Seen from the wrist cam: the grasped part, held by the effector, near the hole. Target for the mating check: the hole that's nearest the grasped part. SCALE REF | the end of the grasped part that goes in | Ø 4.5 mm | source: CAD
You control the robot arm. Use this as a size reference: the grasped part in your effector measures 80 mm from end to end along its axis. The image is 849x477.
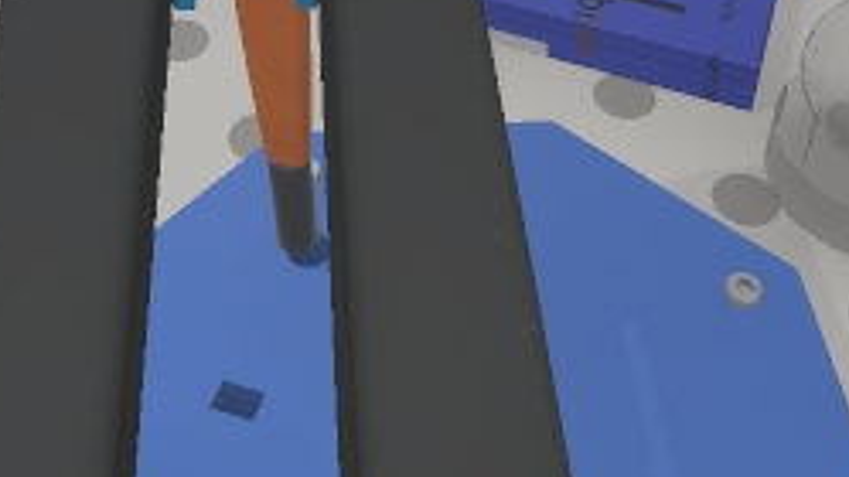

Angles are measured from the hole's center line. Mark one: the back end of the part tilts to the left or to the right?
left

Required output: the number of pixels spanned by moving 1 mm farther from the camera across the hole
7.4

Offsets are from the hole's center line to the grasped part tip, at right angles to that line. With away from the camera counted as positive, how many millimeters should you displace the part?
2.2 mm

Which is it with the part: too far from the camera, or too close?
Too close to the camera, 2.2 mm.

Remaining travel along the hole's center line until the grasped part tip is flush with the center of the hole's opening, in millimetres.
3.8 mm

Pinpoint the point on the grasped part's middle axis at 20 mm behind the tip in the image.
(283, 107)

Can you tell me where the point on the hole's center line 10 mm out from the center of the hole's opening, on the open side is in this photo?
(308, 185)

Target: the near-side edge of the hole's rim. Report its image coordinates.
(309, 267)

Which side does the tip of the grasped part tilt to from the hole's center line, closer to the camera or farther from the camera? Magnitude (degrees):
0 degrees

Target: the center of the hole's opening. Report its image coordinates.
(308, 249)

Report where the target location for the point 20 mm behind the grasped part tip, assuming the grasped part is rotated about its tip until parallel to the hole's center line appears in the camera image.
(296, 107)

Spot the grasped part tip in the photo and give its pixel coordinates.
(298, 242)

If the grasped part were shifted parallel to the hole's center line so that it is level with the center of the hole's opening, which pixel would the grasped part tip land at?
(298, 266)

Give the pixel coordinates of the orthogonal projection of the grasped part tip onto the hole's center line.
(308, 225)
